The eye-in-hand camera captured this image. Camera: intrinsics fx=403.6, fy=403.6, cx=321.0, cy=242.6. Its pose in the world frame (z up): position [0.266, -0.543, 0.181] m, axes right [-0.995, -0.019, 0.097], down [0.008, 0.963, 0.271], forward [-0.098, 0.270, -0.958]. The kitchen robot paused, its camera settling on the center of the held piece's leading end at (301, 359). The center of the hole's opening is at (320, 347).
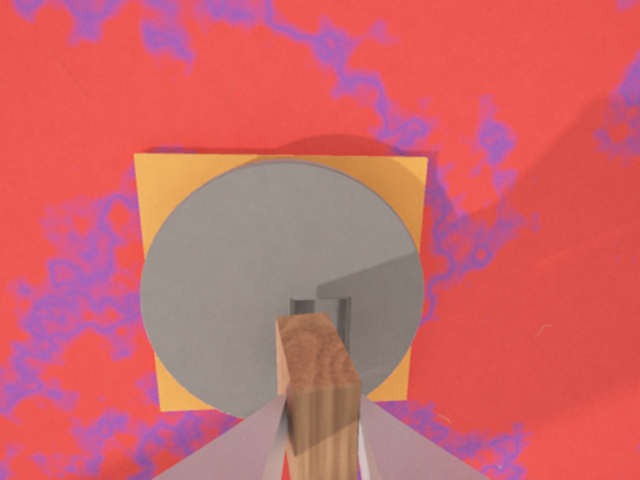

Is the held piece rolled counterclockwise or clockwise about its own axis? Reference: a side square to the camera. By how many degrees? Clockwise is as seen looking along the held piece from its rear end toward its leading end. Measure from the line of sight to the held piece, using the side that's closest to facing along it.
clockwise, 14 degrees
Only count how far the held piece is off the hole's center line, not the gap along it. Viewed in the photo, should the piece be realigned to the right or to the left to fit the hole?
Right
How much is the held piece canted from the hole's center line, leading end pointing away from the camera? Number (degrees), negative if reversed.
-2
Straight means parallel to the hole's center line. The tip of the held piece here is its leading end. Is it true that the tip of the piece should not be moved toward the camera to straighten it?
Yes
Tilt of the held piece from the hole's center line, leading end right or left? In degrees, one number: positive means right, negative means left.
-6
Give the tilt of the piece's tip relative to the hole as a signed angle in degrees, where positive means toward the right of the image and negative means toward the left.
-6°
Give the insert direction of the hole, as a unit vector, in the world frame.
[0.00, 0.00, -1.00]
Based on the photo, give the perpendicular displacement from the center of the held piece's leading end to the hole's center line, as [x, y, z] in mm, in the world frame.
[-8.8, 1.3, 0.0]
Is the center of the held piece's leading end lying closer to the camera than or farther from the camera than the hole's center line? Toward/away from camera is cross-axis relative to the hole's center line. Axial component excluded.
closer
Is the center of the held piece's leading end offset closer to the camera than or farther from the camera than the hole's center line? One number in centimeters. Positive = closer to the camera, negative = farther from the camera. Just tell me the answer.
0.2
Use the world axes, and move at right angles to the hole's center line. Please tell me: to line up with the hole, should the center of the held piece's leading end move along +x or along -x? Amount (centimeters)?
-x, 0.9 cm
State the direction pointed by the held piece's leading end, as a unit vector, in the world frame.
[0.12, -0.02, -0.99]
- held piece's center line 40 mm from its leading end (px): (322, 428)
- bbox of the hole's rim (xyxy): [294, 300, 347, 391]
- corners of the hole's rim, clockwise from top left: (294, 302), (347, 300), (343, 389), (294, 391)
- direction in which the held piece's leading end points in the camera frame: [-0.21, -0.29, 0.93]
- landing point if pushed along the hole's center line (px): (300, 345)
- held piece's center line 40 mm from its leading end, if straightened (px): (308, 427)
